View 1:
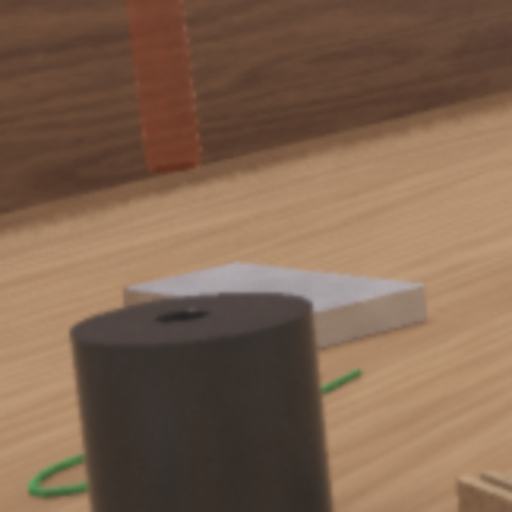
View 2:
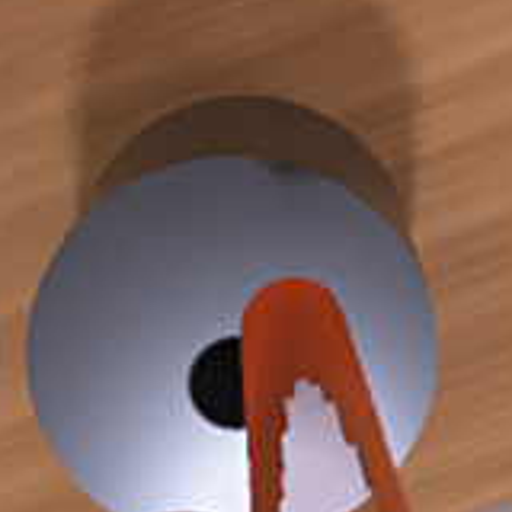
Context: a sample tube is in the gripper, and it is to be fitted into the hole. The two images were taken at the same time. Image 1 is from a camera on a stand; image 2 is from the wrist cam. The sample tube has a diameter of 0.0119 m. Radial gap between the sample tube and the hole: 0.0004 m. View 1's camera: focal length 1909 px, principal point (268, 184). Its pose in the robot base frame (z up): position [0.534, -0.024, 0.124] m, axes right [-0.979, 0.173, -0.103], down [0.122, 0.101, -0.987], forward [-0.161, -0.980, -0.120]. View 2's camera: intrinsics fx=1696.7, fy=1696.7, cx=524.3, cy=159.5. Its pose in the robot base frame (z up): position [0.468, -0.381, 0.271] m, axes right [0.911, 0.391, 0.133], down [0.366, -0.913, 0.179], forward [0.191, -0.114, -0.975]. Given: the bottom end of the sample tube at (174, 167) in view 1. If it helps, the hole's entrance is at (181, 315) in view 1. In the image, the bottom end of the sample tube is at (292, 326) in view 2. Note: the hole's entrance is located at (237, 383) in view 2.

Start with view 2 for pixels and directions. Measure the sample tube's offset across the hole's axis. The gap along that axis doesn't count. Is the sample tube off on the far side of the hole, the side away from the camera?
No
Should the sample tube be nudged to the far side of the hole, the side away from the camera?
Yes
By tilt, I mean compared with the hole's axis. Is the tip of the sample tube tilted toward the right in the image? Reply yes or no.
no
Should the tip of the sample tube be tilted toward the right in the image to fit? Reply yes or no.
yes
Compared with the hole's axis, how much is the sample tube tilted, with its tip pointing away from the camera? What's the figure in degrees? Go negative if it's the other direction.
3.5
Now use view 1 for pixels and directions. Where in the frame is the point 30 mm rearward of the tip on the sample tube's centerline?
(158, 29)
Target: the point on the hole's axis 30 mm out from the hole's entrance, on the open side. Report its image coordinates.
(167, 185)
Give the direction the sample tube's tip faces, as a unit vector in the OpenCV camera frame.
[0.11, 0.98, 0.19]
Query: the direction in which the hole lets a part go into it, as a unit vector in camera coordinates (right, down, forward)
[0.10, 0.99, 0.12]
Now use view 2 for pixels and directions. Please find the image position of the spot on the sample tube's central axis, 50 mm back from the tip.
(316, 452)
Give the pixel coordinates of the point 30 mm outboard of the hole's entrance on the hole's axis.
(229, 460)
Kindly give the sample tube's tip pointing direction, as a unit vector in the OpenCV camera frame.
[-0.18, -0.12, 0.98]
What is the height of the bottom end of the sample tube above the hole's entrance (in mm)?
36 mm
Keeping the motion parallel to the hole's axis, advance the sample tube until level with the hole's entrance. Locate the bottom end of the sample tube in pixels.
(292, 254)
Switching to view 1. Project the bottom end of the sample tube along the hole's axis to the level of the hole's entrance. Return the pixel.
(192, 330)
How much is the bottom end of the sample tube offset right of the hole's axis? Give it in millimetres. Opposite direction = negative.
2
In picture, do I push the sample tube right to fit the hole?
No
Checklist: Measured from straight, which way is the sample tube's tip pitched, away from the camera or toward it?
The tip is pitched 4.1° away from the camera.
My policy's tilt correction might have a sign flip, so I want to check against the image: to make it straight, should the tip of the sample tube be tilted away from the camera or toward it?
The tip should be tilted toward the camera.
